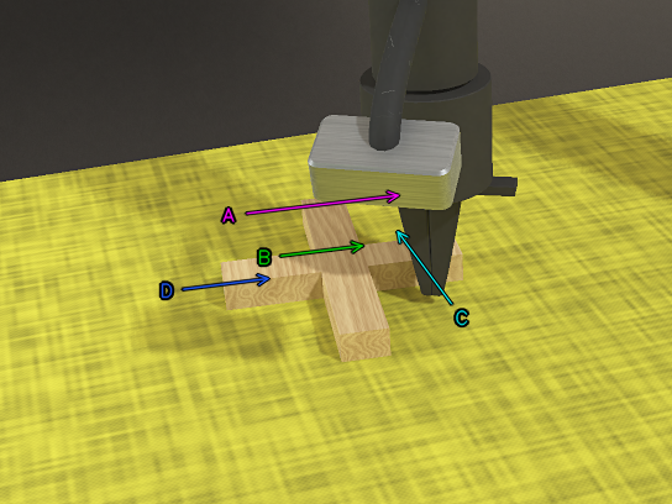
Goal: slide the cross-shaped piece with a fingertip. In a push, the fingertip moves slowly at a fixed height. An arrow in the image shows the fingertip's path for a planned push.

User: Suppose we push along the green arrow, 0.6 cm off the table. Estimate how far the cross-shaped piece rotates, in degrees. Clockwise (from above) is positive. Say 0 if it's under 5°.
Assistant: 24
